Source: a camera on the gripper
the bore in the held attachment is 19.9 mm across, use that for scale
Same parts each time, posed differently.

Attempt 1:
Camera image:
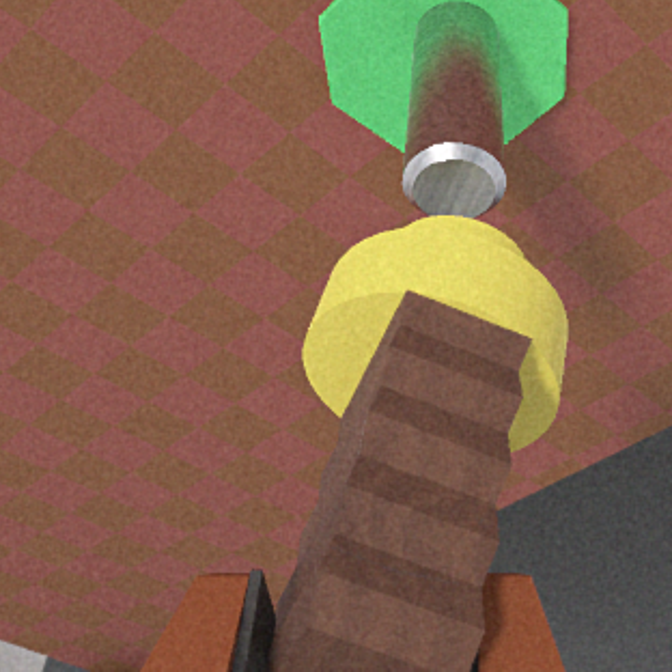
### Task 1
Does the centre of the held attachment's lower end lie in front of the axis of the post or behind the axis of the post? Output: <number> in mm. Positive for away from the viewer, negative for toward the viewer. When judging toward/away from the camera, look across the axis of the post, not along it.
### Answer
-1.4
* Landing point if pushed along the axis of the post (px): [459, 185]

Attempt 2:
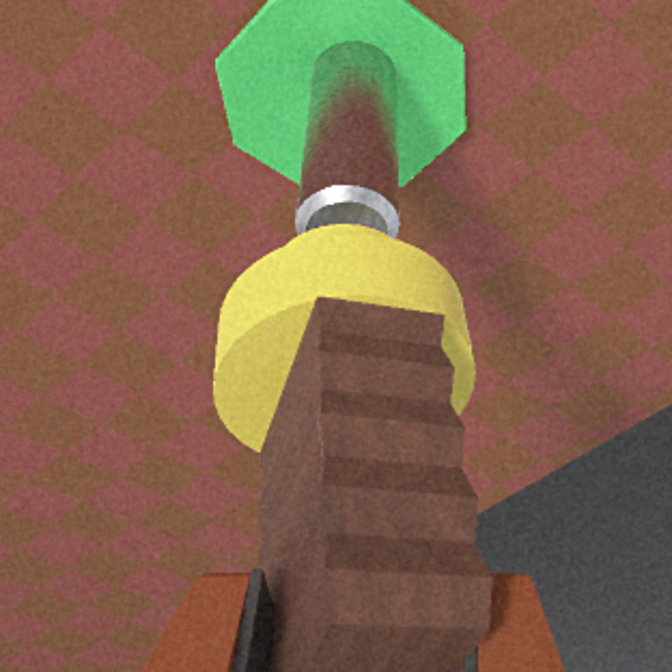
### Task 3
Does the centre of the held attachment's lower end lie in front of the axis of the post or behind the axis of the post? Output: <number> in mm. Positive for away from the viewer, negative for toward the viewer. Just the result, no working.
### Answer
-5.1
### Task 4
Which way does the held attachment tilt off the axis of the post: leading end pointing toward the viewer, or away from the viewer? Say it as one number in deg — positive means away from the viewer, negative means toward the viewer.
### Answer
2
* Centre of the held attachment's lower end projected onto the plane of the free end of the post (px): [344, 211]

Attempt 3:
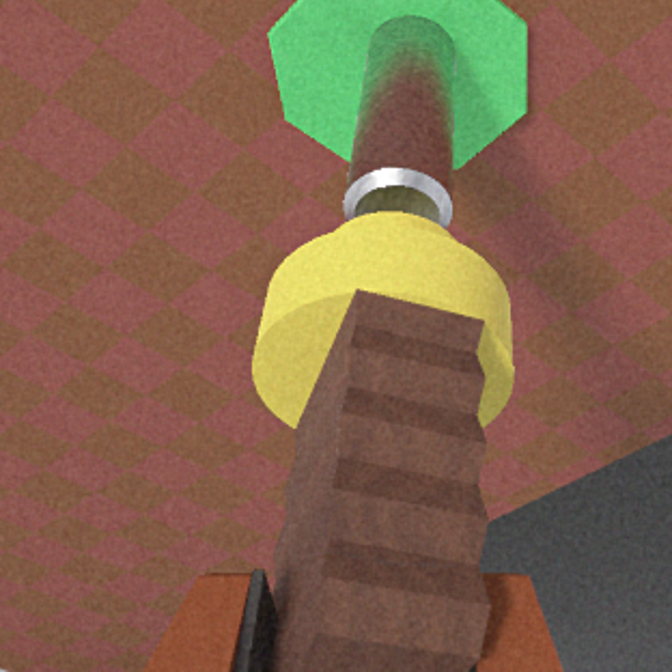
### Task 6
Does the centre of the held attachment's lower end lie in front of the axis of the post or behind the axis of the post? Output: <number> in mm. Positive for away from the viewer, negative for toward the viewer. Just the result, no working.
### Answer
0.0
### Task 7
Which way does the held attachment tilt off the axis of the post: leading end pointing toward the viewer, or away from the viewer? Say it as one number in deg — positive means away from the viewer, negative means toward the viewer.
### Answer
0
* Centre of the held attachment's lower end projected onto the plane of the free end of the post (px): [397, 217]
